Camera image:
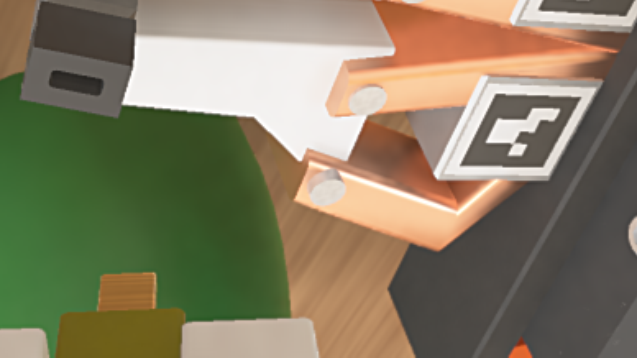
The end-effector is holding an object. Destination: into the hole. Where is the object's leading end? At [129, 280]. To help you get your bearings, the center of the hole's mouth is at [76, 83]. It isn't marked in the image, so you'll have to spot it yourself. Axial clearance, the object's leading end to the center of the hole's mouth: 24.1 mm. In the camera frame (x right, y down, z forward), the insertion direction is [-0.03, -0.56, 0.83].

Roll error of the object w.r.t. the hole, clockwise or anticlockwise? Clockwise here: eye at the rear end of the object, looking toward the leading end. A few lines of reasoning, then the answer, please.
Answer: Across its leading end, its midline runs from [101, 281] to [157, 279]
Matched to the hole, that would run from [102, 275] to [156, 285]
So it's rolled about 18° anticlockwise
Answer: Anticlockwise
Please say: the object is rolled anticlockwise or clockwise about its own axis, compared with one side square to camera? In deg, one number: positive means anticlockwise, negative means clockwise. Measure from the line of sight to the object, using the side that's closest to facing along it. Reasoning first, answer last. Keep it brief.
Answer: Across its leading end, its midline runs from [101, 281] to [157, 279]
Square to the camera, that would run from [101, 278] to [157, 282]
So it's rolled about 8° anticlockwise
Answer: 8
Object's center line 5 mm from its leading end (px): [125, 325]
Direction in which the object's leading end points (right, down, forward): [-0.02, -0.50, 0.87]
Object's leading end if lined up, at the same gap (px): [55, 274]
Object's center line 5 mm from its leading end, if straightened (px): [126, 328]
